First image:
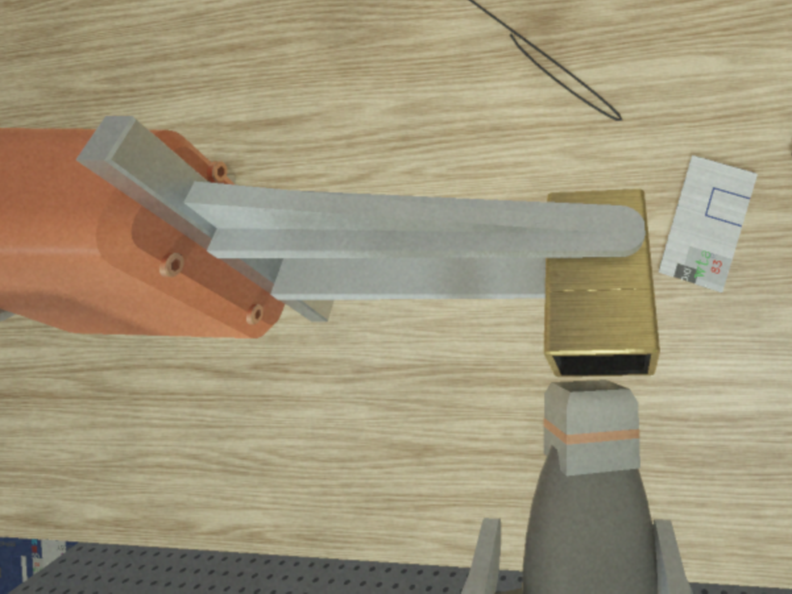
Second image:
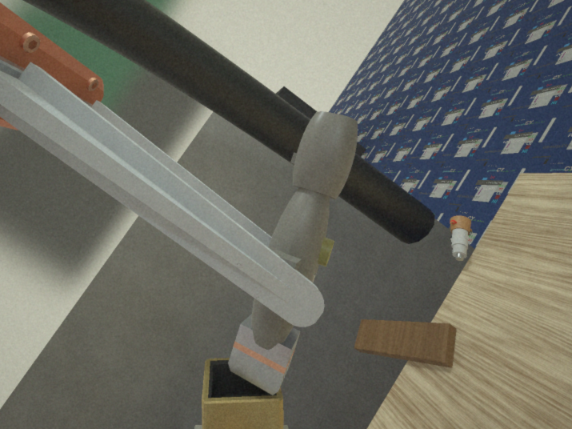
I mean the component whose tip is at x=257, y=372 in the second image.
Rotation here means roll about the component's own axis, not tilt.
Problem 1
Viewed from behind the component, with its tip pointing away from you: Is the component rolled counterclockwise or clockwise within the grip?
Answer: clockwise
